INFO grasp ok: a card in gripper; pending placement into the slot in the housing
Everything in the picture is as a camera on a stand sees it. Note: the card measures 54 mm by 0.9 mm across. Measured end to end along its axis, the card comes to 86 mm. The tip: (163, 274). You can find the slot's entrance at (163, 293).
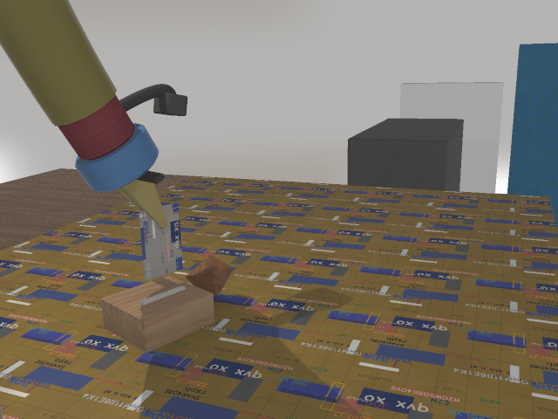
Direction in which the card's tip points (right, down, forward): [0.00, 0.96, 0.28]
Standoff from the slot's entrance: 14 mm
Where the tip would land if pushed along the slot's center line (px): (164, 285)
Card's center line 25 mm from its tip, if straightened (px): (162, 255)
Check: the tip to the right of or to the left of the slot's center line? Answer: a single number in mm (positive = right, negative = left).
3
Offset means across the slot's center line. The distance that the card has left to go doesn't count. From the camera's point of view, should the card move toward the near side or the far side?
Toward the near side.
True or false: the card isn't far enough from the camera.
False
